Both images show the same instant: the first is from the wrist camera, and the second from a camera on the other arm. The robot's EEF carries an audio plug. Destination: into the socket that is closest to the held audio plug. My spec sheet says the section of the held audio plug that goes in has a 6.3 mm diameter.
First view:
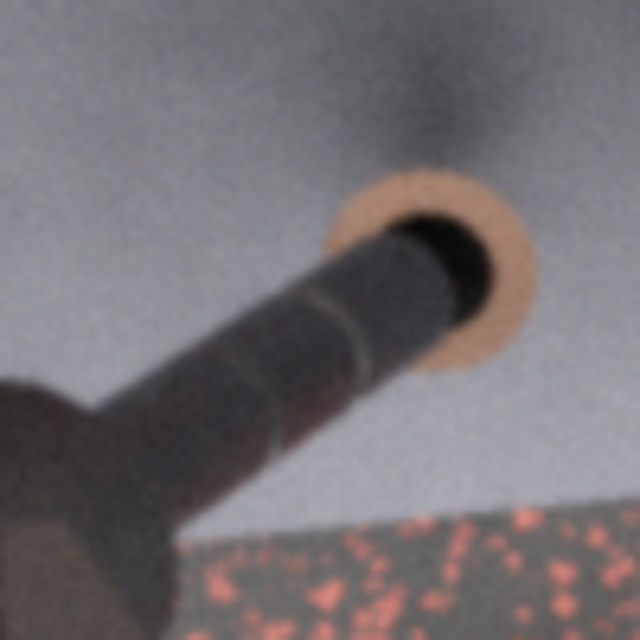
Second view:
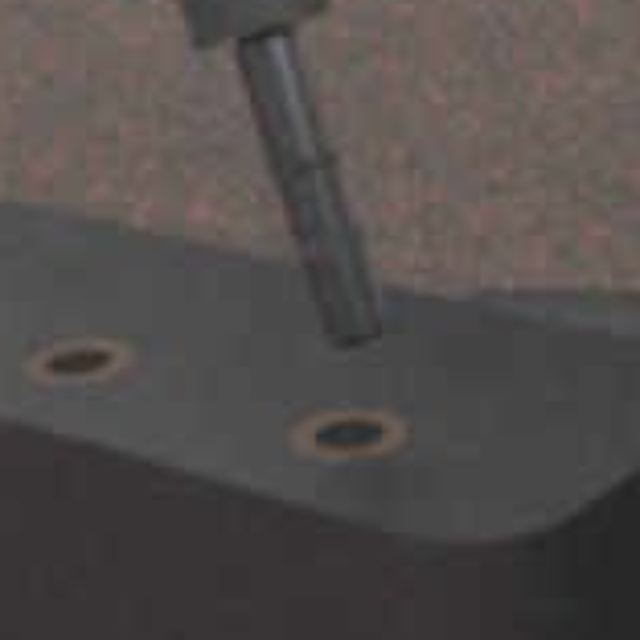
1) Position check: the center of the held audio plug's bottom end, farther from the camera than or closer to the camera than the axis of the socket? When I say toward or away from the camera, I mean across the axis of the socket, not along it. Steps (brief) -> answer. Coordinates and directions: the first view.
The first view: tip at [403, 289], socket at [429, 272]
The second view: tip at [361, 340], socket at [349, 434]
Let g be the gap along the axis, d the offset away from the first view's camera, and s the offset to the right in the first view
s ≈ -0.8 mm
In the first view it looks 1.2 mm out along the axis: 0.36 g + 0.93 d + 0.01 s = 1.2
In the second view it looks 8.5 mm out along the axis: 0.91 g - 0.12 d - 0.4 s = 8.5
Solving: g = 8.7 mm, d = -2.1 mm
Answer: Closer
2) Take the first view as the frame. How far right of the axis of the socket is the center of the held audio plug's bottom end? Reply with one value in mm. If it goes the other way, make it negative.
-0.8
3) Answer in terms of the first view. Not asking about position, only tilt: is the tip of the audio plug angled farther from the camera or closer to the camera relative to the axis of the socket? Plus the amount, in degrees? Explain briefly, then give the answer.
Tip at [403, 289]
20 mm back along its center line: [175, 442]
If it were straight, that would be at [332, 452]
The difference has a component of 64.1 px farther from the camera
At about 21.72 px/mm, that's 64.1 / 21.72 = 3.0 mm
Its rear end leans asin(3.0 / 20) = 9° that way, so its tip points closer to the camera
Answer: Closer, 9°
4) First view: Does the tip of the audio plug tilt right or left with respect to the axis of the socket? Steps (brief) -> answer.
Tip at [403, 289]
20 mm back along its center line: [175, 442]
If it were straight, that would be at [332, 452]
The difference has a component of 150.5 px left
At about 24.19 px/mm, that's 150.5 / 24.19 = 6.2 mm
Its rear end leans asin(6.2 / 20) = 18° that way, so its tip points right
Answer: Right
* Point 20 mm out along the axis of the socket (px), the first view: [366, 422]
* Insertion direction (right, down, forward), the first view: [0.31, -0.36, 0.88]
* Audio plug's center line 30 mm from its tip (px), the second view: [263, 31]
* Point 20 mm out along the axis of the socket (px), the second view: [335, 232]
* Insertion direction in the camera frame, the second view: [0.01, 0.95, 0.30]
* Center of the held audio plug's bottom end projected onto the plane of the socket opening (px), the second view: [367, 426]
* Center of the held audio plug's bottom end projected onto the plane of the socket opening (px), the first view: [428, 231]
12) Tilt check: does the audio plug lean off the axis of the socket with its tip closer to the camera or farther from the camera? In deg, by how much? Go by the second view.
Closer, 15°
